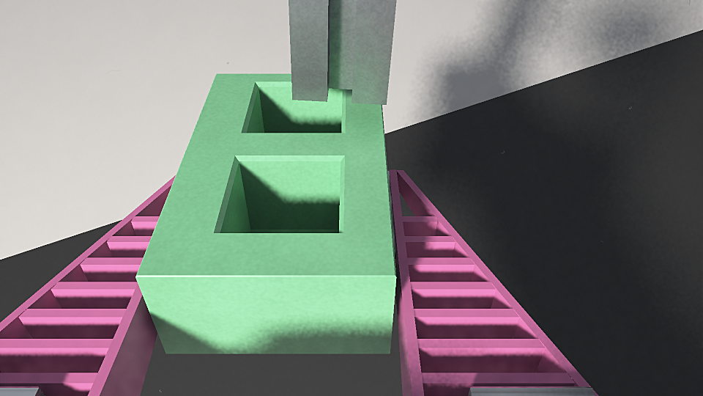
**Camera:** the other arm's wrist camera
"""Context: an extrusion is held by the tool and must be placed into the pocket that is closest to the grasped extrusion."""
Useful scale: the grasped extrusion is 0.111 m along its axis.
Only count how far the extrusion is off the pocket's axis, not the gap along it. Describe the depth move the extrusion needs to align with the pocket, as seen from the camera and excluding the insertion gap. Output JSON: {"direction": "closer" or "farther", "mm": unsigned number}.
{"direction": "closer", "mm": 1.6}
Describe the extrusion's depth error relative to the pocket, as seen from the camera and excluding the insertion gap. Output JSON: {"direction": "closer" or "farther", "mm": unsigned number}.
{"direction": "farther", "mm": 1.6}
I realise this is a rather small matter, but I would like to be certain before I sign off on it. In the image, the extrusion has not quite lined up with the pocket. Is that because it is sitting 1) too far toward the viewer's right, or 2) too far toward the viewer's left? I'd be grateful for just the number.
1
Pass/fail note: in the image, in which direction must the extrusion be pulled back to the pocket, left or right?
Left
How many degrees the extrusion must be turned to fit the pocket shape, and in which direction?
2° counterclockwise
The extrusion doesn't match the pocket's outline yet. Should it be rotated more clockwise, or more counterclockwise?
It should be rotated more counterclockwise.
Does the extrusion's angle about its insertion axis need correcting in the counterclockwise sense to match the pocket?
Yes.
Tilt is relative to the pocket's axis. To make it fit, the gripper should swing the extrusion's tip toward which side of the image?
Right
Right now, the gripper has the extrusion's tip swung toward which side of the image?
Left
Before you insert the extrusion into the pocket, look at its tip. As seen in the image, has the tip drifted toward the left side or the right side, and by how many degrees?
The left side, 2 degrees
